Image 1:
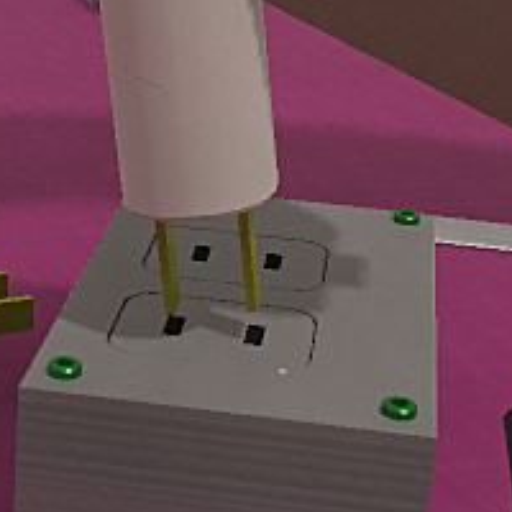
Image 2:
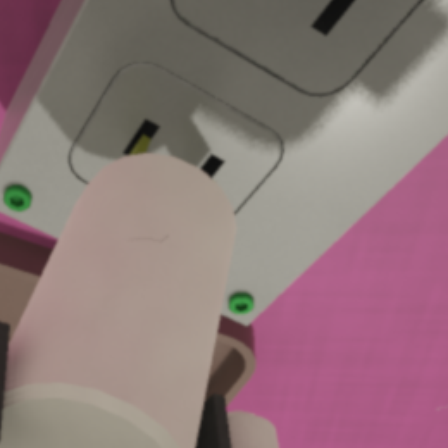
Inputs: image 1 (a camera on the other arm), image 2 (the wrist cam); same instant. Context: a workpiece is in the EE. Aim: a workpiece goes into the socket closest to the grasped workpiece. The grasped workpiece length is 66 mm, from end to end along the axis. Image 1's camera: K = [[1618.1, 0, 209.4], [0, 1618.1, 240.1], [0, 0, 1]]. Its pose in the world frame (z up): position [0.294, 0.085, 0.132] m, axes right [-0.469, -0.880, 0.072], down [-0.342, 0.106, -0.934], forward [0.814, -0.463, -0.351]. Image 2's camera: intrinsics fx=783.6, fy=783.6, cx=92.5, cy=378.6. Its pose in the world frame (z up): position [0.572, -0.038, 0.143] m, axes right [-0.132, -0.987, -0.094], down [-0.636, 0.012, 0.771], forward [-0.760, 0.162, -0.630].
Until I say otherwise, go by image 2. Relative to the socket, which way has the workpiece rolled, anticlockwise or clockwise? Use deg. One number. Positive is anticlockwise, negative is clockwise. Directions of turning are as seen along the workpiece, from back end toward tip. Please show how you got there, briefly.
Across its tip, its midline runs from (133, 148) to (205, 194)
Matched to the socket, that would run from (133, 148) to (205, 194)
So it's rolled about 0°
=> 0
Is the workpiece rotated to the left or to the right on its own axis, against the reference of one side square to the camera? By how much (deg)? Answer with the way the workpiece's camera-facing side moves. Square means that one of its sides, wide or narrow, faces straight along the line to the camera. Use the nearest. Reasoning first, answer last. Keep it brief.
Across its tip, its midline runs from (133, 148) to (205, 194)
Square to the camera, that would run from (129, 158) to (211, 185)
So it's rolled about 16° to the right
=> Right, 16°
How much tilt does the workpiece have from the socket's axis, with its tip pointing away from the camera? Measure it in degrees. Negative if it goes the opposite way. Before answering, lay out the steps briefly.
If it were straight, the workpiece would be seen about 36° from end-on
It's seen about 30° from end-on
Its back end leans 36 - 30 = 6° nearer to the camera, so its tip points further from the camera
=> 6
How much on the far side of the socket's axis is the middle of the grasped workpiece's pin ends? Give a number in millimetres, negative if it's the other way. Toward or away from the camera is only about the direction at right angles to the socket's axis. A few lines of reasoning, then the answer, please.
Image 2: tip at (170, 171), socket at (173, 157)
Image 1: tip at (213, 307), socket at (214, 330)
Let g be the gap along the axis, d the offset away from image 2's camera, and s the offset to the right in image 2
s ≈ -0.5 mm
In image 2 it looks 2.3 mm out along the axis: 0.57 g + 0.82 d = 2.3
In image 1 it looks 3.6 mm out along the axis: 0.92 g - 0.37 d + 0.17 s = 3.6
Solving: g = 4.0 mm, d = 0.0 mm
=> 0.0
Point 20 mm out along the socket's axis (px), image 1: (223, 209)
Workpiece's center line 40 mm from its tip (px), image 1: (187, 54)
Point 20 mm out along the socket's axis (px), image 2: (169, 235)
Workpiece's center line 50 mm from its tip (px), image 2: (102, 378)
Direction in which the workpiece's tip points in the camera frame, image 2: [0.23, -0.68, 0.70]
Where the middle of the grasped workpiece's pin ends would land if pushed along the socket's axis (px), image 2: (171, 157)
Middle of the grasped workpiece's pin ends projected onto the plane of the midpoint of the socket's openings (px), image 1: (211, 330)
